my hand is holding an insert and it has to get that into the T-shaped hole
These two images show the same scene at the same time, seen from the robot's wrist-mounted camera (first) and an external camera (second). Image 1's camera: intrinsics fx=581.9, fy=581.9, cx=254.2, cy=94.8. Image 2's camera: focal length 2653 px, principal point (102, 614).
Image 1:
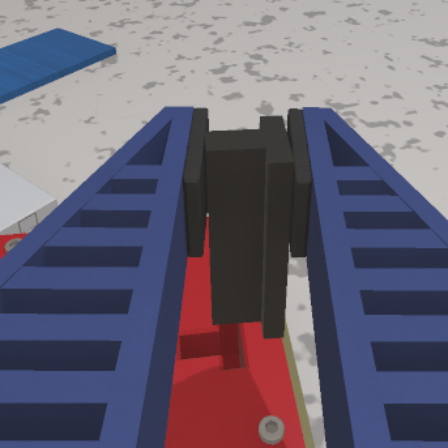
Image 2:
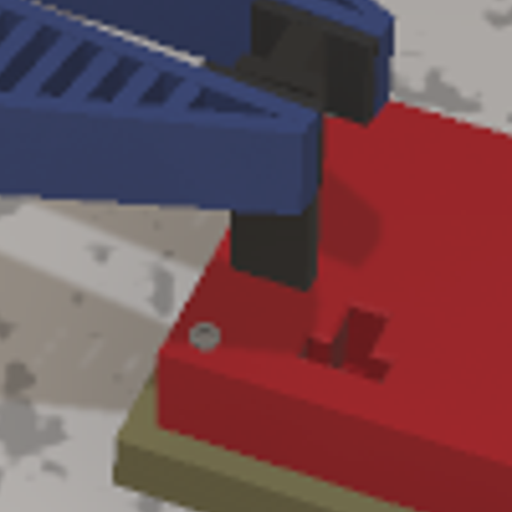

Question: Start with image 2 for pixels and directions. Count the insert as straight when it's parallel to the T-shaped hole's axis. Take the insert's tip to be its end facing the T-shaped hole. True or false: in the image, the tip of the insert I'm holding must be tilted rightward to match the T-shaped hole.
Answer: False
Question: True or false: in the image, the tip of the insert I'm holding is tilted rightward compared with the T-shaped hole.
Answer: True
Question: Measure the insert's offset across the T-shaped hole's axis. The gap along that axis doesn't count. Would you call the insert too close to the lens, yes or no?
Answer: Yes
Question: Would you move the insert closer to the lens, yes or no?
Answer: No
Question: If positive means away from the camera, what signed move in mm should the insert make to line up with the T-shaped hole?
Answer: +3.1 mm
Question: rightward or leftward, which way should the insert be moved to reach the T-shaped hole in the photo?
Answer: rightward
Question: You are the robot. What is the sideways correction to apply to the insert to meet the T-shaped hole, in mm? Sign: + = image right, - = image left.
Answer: +11.6 mm
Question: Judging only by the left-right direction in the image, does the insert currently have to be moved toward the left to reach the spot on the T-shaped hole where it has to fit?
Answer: No
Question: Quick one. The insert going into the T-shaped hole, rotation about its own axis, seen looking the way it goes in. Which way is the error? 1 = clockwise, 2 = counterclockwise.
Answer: 1
